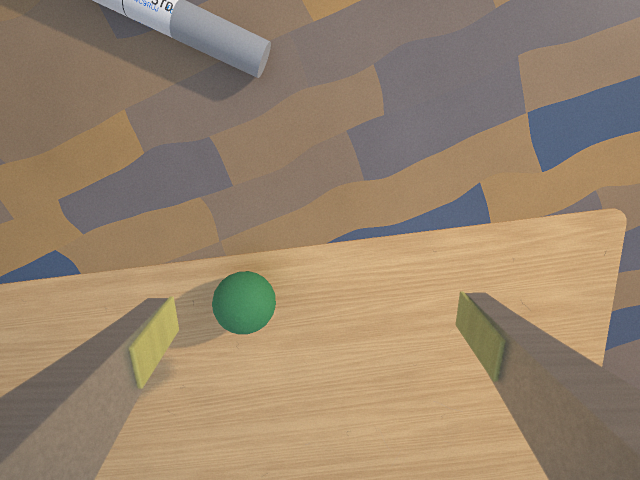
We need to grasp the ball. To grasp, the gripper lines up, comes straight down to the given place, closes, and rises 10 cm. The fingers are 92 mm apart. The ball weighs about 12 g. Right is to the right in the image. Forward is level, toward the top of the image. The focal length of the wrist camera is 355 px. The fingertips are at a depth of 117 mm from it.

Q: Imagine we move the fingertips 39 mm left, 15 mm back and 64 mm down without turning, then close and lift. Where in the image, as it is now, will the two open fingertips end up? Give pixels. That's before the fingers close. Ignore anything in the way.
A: (149, 274) and (330, 271)

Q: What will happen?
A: It slips out as the fingers close.
